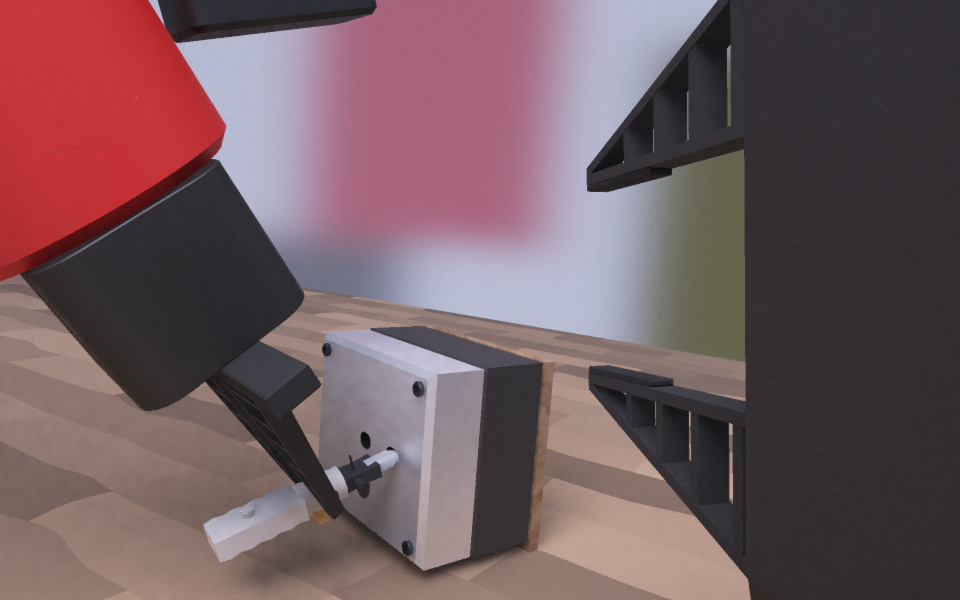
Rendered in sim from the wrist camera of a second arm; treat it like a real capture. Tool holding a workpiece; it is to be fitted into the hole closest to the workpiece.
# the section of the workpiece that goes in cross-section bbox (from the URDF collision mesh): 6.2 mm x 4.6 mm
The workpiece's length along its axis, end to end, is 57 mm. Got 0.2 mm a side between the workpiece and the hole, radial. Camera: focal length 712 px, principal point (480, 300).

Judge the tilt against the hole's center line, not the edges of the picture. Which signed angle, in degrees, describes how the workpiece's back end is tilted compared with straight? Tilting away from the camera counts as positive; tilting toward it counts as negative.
+10°
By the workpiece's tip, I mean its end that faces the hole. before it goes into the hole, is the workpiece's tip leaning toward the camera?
yes
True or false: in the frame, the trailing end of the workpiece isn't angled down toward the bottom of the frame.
False
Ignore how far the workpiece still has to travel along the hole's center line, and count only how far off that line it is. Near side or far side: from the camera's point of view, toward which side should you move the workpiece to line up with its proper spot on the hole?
Far side
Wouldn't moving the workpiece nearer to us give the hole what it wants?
No
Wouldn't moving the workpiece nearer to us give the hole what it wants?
No
